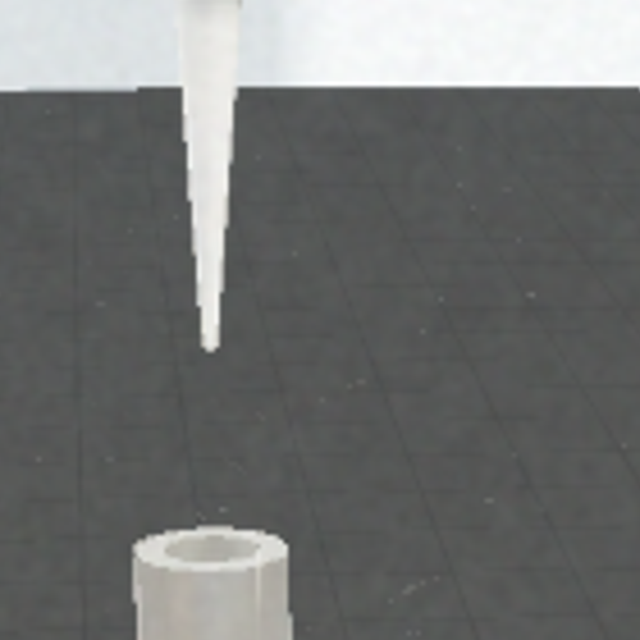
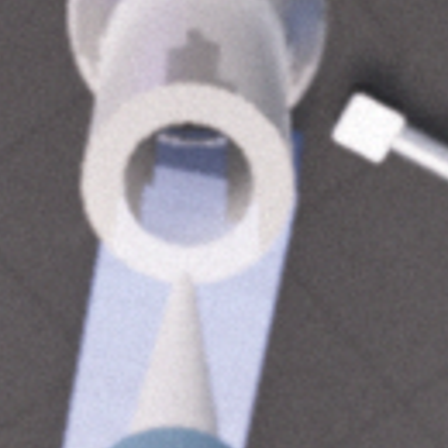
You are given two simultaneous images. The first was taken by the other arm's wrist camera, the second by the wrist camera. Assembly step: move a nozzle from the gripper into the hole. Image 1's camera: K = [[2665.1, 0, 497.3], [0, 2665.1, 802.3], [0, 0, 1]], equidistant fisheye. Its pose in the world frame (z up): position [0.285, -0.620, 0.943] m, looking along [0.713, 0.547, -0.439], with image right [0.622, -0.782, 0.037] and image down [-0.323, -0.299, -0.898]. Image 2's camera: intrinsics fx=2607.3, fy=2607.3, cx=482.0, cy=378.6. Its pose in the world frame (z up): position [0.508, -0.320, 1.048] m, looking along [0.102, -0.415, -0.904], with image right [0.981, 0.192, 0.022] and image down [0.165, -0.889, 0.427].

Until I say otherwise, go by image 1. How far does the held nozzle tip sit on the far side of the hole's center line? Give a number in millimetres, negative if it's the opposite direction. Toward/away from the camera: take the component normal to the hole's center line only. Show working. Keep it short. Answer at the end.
Image 1: leading end at (210, 347), hole at (211, 549)
Image 2: leading end at (184, 280), hole at (188, 185)
Let g be the gap along the axis, d the offset away from image 1's camera, and s the offset to the right in image 1
s ≈ 0.2 mm
In image 1 it looks 24.1 mm out along the axis: 0.96 g + 0.27 d = 24.1
In image 2 it looks 0.2 mm across the axis (right is positive): 0.78 d + 0.63 s = 0.2
Solving: g = 25.1 mm, d = 0.1 mm
Final answer: 0.1
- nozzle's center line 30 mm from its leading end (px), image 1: (208, 98)
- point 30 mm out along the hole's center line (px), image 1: (208, 306)
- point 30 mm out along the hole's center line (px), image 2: (181, 300)
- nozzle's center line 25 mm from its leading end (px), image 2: (177, 398)
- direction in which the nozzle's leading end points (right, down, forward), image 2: [-0.09, -0.38, 0.92]
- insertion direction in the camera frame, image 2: [-0.09, -0.38, 0.92]
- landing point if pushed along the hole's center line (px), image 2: (190, 185)
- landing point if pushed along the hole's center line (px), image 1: (212, 548)
